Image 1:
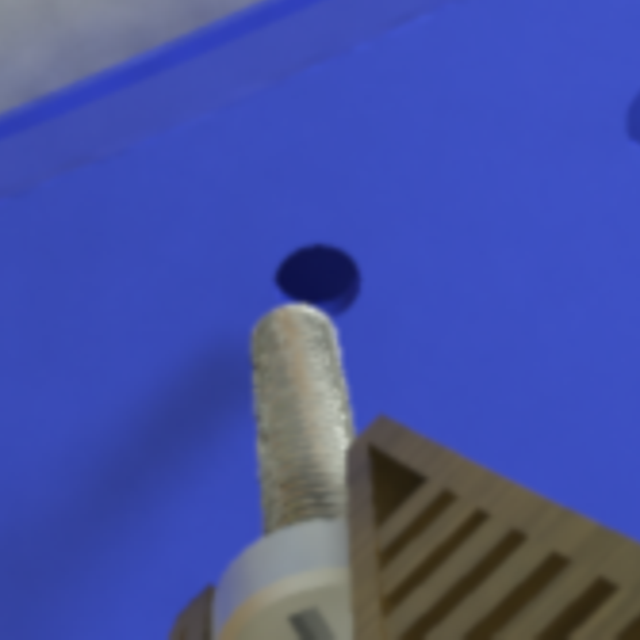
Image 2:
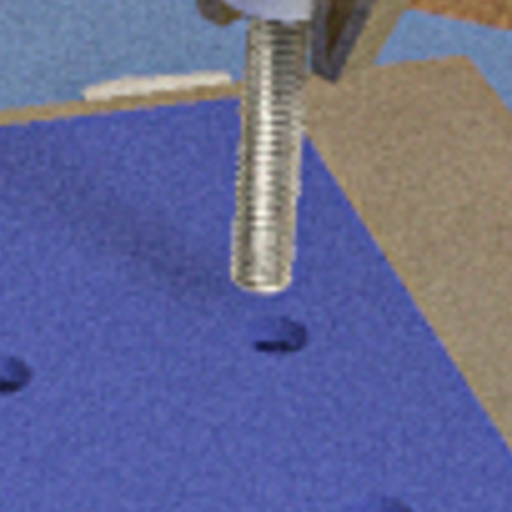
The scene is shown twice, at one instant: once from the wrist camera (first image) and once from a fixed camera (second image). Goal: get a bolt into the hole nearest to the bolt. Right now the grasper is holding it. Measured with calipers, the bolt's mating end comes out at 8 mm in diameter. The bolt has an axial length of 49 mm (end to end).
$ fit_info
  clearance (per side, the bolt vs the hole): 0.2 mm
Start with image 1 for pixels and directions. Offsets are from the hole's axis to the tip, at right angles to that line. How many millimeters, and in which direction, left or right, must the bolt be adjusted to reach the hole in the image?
3.1 mm, right

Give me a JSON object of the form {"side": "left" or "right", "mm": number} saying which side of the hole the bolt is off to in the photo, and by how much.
{"side": "left", "mm": 3.1}

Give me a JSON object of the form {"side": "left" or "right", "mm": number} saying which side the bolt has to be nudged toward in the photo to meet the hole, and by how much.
{"side": "right", "mm": 3.1}

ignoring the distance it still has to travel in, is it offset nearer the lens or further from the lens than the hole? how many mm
further from the lens, 2.4 mm

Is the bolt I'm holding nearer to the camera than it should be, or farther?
It's farther than it should be.

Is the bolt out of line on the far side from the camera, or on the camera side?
On the far side from the camera, 2.4 mm.
